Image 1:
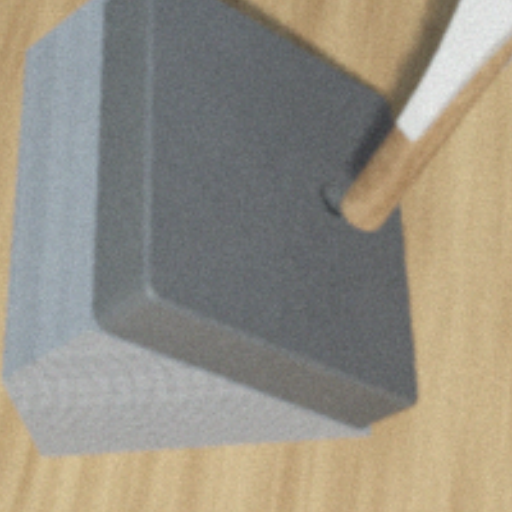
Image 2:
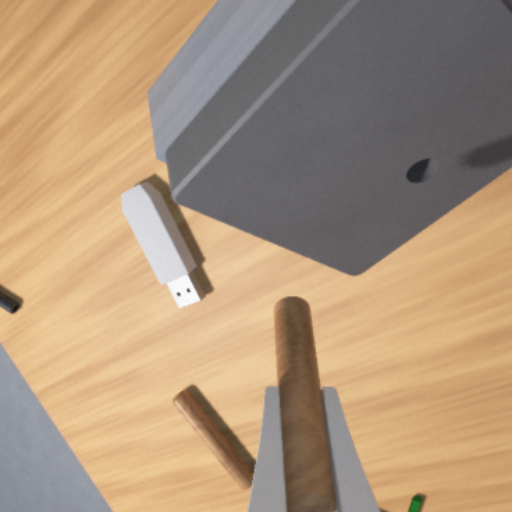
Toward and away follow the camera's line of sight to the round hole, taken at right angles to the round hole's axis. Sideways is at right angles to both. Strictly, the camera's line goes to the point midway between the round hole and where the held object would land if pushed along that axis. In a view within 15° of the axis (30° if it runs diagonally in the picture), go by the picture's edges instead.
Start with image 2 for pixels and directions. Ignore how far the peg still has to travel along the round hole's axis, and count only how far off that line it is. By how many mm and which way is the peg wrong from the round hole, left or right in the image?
41.8 mm left

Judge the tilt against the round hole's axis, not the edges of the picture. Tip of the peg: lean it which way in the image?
Left

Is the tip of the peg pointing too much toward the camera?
No
